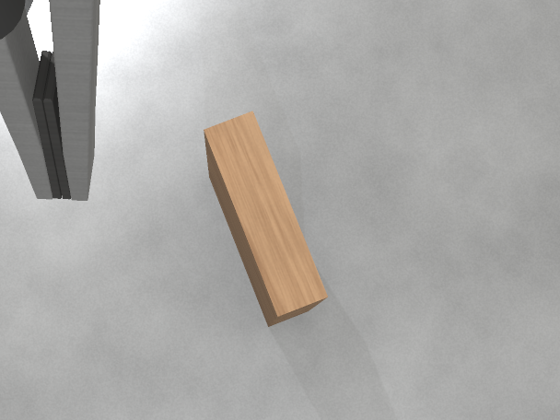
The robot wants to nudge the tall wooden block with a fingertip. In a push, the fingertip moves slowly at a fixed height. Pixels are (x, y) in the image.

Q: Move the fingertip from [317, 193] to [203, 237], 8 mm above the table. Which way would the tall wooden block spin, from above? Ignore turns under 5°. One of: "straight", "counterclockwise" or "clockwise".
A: counterclockwise
